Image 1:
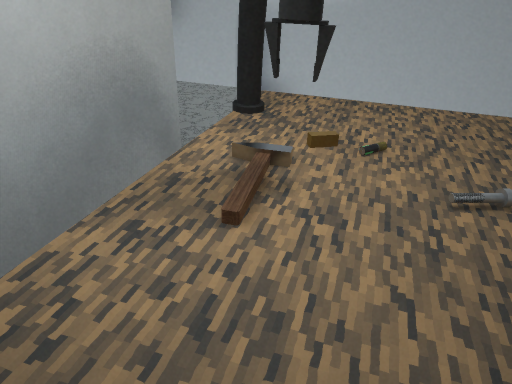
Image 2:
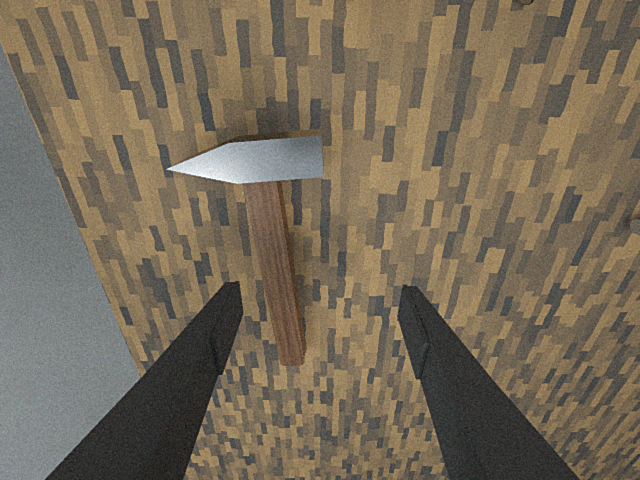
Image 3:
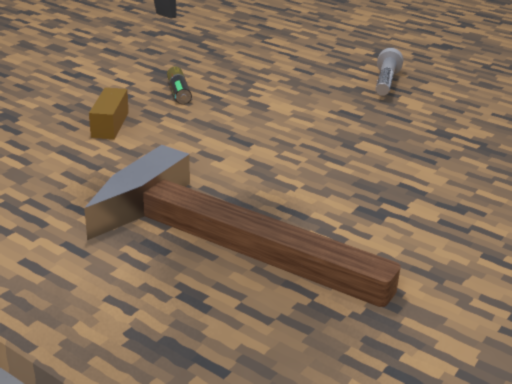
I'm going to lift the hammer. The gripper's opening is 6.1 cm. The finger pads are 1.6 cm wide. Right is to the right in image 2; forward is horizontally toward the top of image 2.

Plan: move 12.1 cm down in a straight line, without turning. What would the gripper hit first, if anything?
Nothing
